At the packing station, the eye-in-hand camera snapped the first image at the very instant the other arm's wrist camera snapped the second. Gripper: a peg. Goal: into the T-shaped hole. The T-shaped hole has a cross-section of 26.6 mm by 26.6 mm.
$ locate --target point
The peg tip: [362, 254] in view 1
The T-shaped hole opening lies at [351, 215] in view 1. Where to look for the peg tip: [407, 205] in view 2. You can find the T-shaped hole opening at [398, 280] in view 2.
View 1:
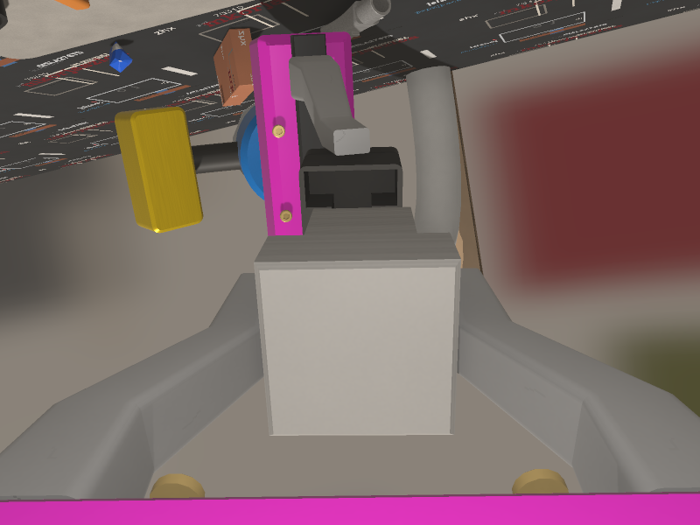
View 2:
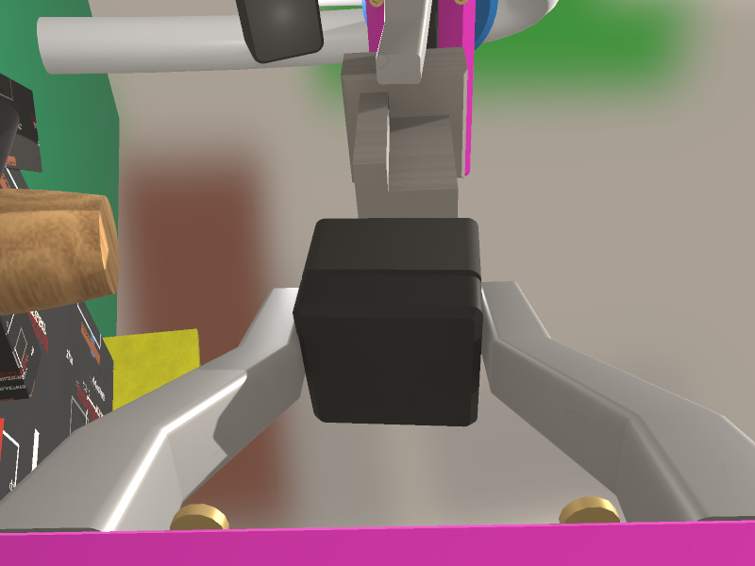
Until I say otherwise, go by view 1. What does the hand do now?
Swing the peg's rear end 3° to the far side, pivoting on its tip. Shift the peg 3.3 mm left. Then slide it straight in.
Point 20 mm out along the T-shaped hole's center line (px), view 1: [350, 239]
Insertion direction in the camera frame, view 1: [0.02, -0.40, 0.92]
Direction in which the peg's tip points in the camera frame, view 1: [0.03, -0.34, 0.94]
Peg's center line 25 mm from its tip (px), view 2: [406, 150]
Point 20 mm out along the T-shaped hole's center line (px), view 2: [404, 219]
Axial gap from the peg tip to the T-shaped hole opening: 30.0 mm
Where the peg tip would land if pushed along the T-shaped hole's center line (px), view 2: [399, 292]
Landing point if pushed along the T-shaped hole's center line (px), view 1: [363, 214]
